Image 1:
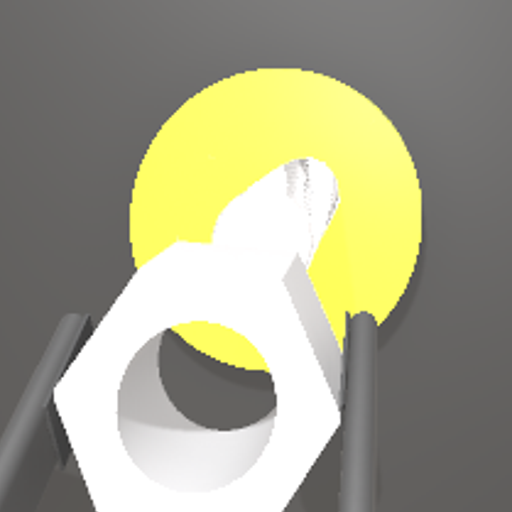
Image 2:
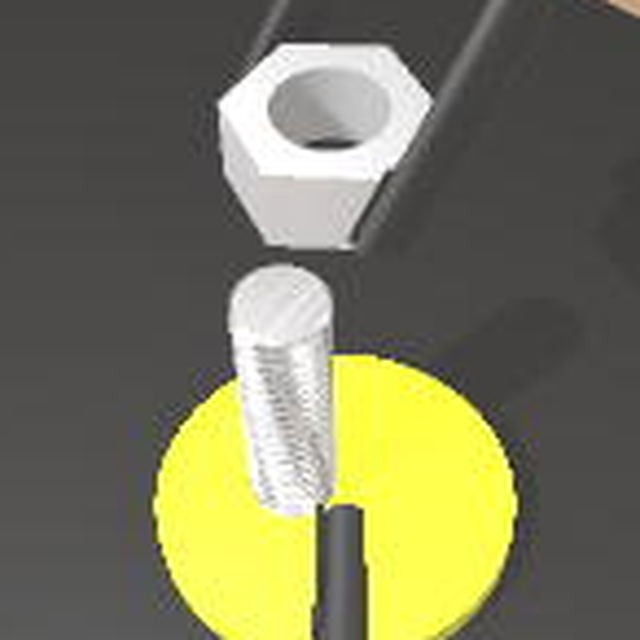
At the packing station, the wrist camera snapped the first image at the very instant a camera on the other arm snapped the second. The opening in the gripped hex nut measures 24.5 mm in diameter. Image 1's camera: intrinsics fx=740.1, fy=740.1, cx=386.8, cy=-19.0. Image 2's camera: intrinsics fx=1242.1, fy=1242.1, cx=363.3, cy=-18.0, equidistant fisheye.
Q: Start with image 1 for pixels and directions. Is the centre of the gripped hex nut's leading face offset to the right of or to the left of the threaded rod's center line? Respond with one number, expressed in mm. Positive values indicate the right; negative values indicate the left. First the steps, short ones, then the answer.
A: Leading end at (226, 357), threaded rod at (261, 242)
Gap along the axis ≈ 33.0 mm
Pushed straight on, it lands at (259, 304)
Its miss has a component of 0.9 px to the left
Scale that way ≈ 4.45 px/mm
Offset = 0.9 / 4.45 = 0.2 mm
Final answer: -0.2
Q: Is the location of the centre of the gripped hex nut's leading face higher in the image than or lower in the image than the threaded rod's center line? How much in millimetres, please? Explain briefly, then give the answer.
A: Leading end at (226, 357), threaded rod at (261, 242)
Gap along the axis ≈ 33.0 mm
Pushed straight on, it lands at (259, 304)
Its miss has a component of 62.2 px toward the bottom of the picture
Scale that way ≈ 4.67 px/mm
Offset = 62.2 / 4.67 = 13.3 mm
Final answer: Lower, 13.3 mm
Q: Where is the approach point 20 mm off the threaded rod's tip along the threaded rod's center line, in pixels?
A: (244, 262)
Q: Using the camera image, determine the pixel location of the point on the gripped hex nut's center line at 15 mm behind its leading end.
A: (205, 391)
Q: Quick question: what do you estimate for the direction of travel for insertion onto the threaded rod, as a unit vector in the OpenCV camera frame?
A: [0.01, 0.15, 0.99]
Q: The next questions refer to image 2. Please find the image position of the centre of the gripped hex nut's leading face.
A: (330, 179)
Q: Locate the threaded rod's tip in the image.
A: (280, 302)
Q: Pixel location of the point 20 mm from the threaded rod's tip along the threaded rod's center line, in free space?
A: (276, 244)
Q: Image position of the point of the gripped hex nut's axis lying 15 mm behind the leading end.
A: (329, 127)
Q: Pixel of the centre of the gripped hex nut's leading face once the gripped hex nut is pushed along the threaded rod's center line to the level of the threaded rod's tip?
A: (332, 279)
